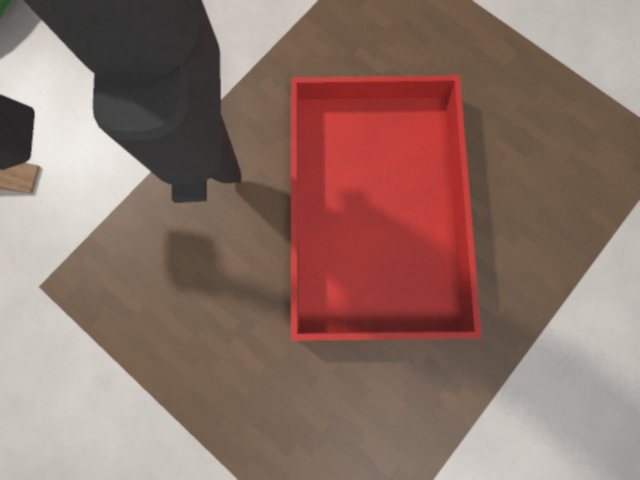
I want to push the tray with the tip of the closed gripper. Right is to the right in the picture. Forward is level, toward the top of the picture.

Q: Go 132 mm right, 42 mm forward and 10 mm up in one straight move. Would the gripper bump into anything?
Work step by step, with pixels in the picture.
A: Path of the gripper's tip: [234, 179] to [407, 121]
Height above the table: 5 mm to 15 mm
After 42 mm, a finger hits the tray at [291, 163].
Answer: Yes
